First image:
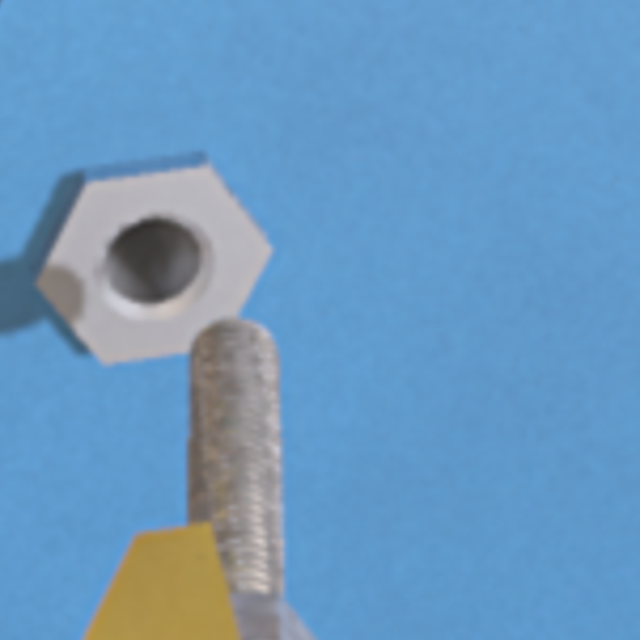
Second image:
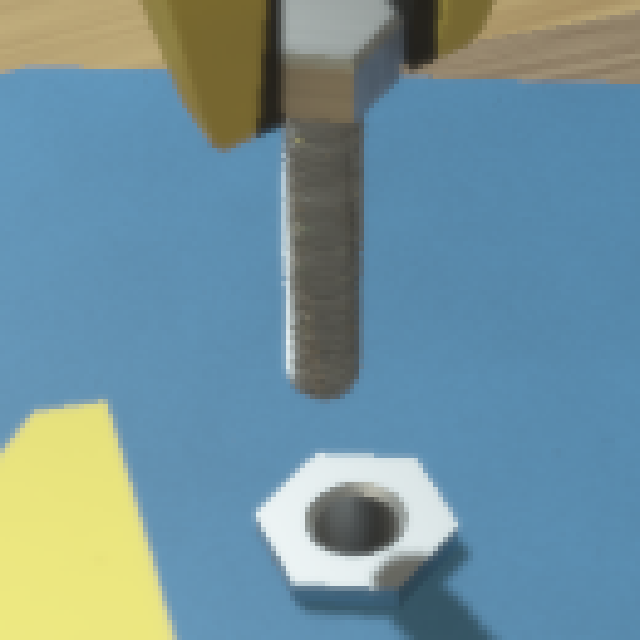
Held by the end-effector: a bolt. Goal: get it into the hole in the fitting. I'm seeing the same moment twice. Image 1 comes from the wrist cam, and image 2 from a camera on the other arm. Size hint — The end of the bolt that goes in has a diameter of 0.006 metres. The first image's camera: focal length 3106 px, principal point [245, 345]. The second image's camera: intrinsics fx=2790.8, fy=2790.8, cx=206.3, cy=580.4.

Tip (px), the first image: [234, 353]
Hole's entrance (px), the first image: [154, 266]
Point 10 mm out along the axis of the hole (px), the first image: [180, 335]
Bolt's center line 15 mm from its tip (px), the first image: [234, 470]
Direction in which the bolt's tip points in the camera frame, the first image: [0.00, -0.49, 0.87]
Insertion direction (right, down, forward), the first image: [-0.20, -0.49, 0.85]
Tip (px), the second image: [323, 372]
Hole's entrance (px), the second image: [356, 519]
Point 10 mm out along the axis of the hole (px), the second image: [350, 434]
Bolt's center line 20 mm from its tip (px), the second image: [323, 213]
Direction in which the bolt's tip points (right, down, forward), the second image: [0.04, 0.52, 0.85]
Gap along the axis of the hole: 14.8 mm
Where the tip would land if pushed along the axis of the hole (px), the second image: [333, 500]
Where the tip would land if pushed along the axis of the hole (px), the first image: [193, 250]
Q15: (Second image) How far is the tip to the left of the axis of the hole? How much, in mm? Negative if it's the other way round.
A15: 1.8
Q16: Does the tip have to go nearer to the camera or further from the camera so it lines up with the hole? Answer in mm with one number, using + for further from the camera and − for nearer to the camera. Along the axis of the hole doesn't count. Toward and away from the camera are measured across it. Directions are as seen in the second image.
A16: -2.4
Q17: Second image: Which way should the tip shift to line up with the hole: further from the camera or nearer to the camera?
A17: Nearer
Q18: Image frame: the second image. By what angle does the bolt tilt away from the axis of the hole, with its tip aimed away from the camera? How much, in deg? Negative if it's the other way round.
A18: 10.7
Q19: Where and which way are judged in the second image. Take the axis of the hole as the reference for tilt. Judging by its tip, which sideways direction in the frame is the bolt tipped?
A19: Left
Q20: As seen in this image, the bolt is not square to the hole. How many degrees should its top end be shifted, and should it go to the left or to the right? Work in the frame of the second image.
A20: 2.7 degrees, to the left
